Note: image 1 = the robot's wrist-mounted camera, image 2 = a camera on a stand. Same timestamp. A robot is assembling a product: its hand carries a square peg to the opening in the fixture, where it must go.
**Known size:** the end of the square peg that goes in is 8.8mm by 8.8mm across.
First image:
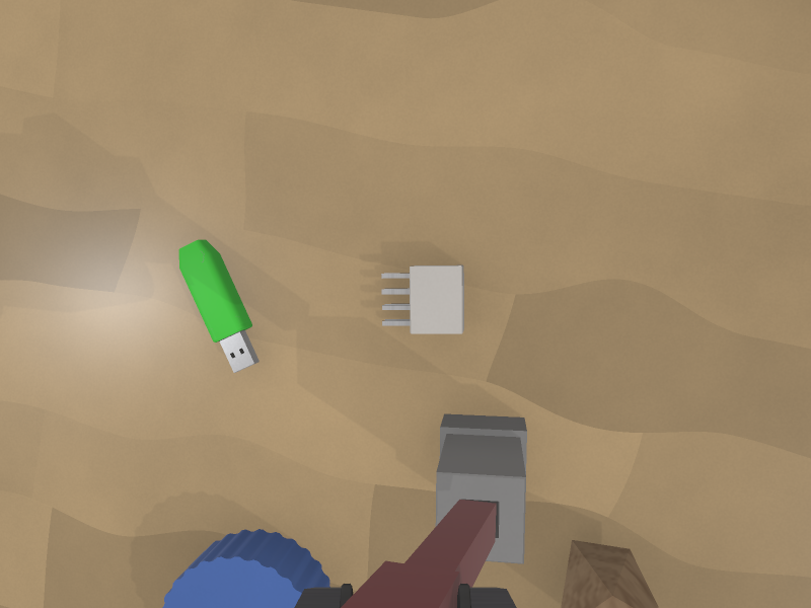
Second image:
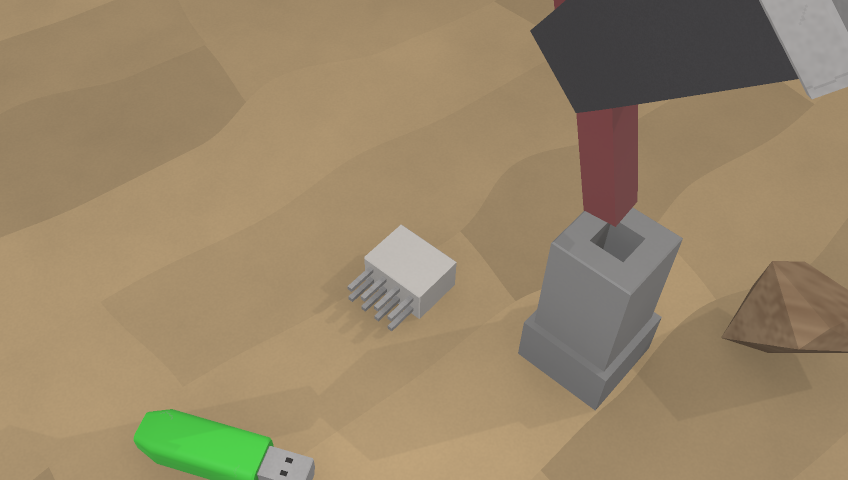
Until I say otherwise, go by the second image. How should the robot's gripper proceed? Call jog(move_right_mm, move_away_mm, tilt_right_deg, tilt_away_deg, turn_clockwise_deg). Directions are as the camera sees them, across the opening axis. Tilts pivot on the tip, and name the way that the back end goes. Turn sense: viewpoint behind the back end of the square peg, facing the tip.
jog(3.7, -1.0, 11, 5, 0)
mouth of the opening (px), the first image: (479, 518)
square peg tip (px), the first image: (477, 519)
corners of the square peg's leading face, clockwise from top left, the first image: (459, 498), (496, 503), (495, 541), (458, 536)
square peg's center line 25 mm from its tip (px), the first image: (454, 553)
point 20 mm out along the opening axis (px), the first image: (478, 556)
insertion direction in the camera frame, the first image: [0.14, -0.08, 0.99]
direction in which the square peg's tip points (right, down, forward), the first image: [0.29, 0.06, 0.96]
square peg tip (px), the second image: (610, 206)
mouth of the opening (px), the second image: (617, 239)
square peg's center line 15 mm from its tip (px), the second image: (609, 164)
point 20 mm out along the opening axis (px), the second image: (634, 183)
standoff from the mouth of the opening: 9.5 mm
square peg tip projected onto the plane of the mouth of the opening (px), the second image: (603, 232)
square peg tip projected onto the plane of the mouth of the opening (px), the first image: (478, 503)
